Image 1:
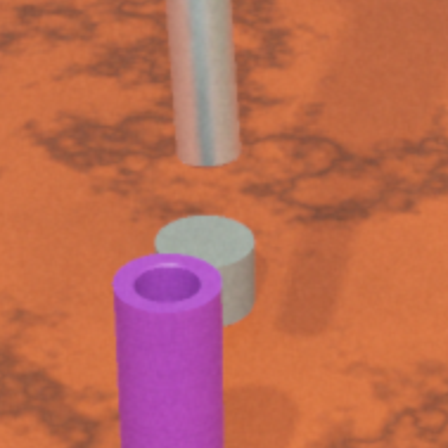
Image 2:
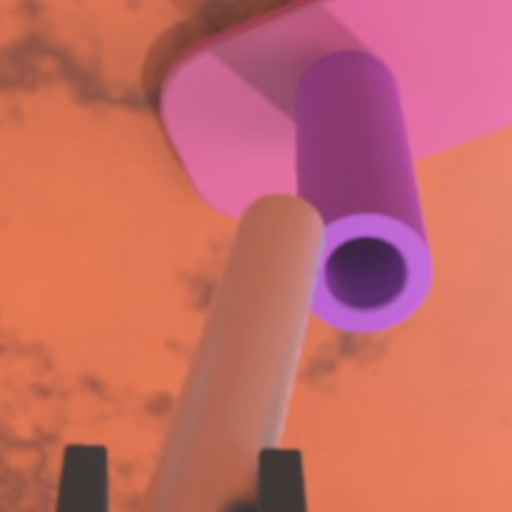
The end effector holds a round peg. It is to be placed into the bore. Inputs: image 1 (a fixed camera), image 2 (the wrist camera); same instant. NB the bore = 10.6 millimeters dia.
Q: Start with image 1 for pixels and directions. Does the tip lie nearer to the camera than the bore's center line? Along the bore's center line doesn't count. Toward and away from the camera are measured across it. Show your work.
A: Image 1: tip at (209, 158), bore at (167, 282)
Image 2: tip at (282, 230), bore at (364, 274)
Let g be the gap along the axis, d the offset away from image 1's camera, and s the offset to the right in image 1
s ≈ 7.0 mm
In image 1 it looks 19.6 mm out along the axis: 0.84 g + 0.54 d - 0.01 s = 19.6
In image 2 it looks -8.9 mm across the axis (right is positive): -0.83 d + 0.56 s = -8.9
Solving: g = 13.5 mm, d = 15.4 mm
=> No
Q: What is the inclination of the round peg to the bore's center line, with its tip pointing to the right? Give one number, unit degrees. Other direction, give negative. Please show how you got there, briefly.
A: Tip at (209, 158)
20 mm back along its center line: (201, 39)
If it were straight, that would be at (207, 45)
The difference has a component of 6.1 px to the left
At about 6.46 px/mm, that's 6.1 / 6.46 = 0.9 mm
Its rear end leans asin(0.9 / 20) = 3° that way, so its tip points to the right
=> 3
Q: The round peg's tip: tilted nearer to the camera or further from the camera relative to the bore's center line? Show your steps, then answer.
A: Tip at (209, 158)
20 mm back along its center line: (201, 39)
If it were straight, that would be at (207, 45)
The difference has a component of 7.0 px further from the camera
At about 2.96 px/mm, that's 7.0 / 2.96 = 2.4 mm
Its rear end leans asin(2.4 / 20) = 7° that way, so its tip points nearer to the camera
=> Nearer
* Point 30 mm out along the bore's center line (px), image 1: (162, 113)
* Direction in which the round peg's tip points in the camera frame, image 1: [0.06, 0.87, 0.50]
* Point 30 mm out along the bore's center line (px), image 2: (378, 407)
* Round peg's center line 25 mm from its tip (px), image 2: (250, 343)
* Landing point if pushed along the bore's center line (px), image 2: (282, 180)
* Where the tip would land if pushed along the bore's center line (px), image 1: (210, 230)
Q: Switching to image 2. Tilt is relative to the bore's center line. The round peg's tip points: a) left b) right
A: b
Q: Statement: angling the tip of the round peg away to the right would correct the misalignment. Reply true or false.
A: false
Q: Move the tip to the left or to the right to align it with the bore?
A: Right
